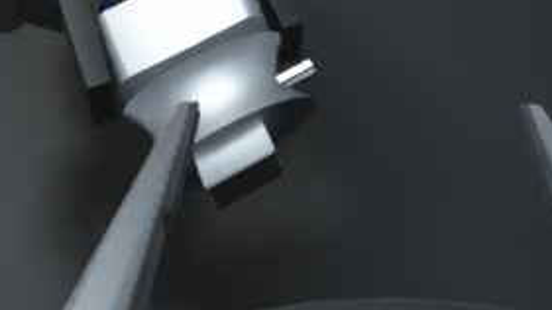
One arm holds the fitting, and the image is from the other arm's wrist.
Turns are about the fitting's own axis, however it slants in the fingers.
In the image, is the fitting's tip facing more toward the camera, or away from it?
toward
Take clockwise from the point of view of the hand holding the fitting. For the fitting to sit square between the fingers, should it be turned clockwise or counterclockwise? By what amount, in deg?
15° counterclockwise
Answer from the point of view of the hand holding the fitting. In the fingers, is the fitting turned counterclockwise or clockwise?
clockwise
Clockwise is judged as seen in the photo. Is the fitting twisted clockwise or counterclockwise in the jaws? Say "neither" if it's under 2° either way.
counterclockwise
